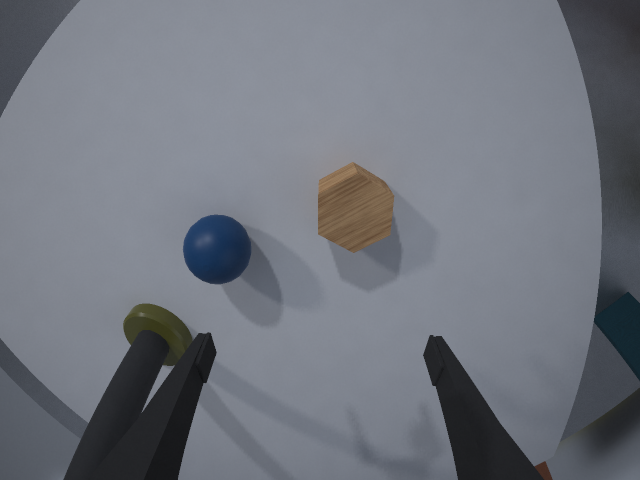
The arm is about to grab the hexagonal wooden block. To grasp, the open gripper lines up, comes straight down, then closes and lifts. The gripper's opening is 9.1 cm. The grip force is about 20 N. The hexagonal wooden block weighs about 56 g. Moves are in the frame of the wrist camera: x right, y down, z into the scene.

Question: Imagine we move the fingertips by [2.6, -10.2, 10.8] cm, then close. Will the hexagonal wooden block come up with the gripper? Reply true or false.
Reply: false

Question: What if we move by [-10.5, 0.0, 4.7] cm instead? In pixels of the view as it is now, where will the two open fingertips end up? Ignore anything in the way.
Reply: [99, 304] and [217, 317]

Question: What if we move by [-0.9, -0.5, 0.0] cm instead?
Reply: [195, 329] and [407, 334]
